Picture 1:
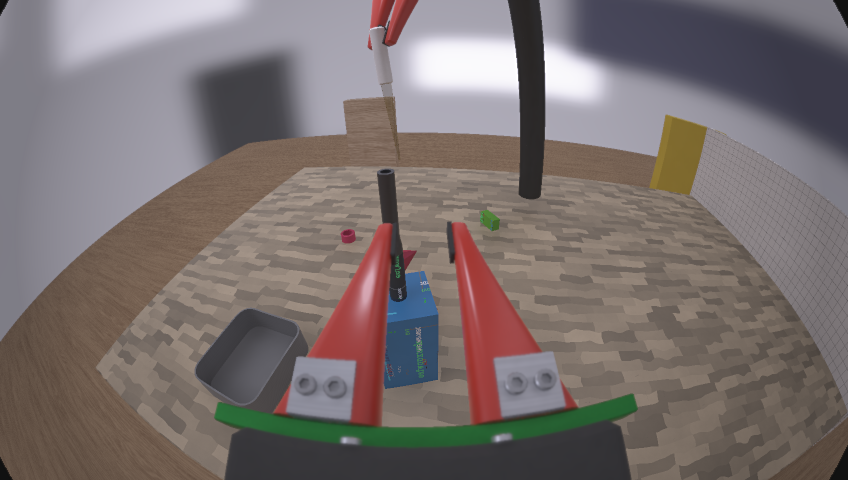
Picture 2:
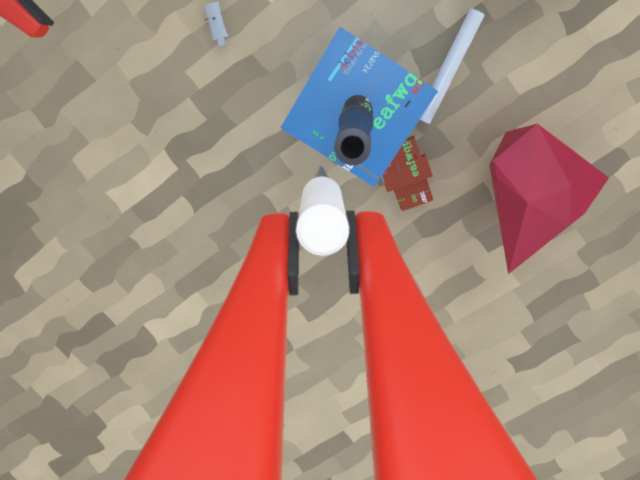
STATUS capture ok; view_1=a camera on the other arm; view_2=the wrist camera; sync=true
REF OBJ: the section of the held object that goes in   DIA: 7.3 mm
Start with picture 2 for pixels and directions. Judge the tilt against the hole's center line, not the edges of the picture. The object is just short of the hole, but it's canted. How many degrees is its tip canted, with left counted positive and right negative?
+4°
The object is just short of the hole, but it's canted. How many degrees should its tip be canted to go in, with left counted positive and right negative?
-4°
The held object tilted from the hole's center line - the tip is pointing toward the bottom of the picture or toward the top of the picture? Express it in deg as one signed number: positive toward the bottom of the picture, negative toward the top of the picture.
4
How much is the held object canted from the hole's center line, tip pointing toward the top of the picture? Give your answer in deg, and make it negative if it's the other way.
-4
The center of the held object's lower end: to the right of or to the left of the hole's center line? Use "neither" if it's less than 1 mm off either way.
Left
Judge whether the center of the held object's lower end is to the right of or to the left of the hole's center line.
Left
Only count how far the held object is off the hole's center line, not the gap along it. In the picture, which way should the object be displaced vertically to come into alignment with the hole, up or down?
Up
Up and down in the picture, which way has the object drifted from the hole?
Down
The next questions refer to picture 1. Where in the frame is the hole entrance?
[385, 171]
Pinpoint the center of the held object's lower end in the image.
[399, 159]
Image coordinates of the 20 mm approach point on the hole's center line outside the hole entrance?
[383, 145]
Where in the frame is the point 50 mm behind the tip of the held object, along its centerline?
[387, 90]
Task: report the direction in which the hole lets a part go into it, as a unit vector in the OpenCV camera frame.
[0.04, 0.84, 0.54]
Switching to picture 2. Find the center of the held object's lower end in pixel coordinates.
[321, 168]
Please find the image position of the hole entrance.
[352, 147]
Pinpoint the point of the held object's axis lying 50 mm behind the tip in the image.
[321, 192]
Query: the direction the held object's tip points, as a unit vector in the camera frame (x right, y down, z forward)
[0.00, -0.25, 0.97]
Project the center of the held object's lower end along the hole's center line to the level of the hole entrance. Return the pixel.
[323, 162]
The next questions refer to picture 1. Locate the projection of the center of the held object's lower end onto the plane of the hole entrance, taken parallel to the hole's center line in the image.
[400, 172]
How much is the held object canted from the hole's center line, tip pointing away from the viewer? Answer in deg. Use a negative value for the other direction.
-1
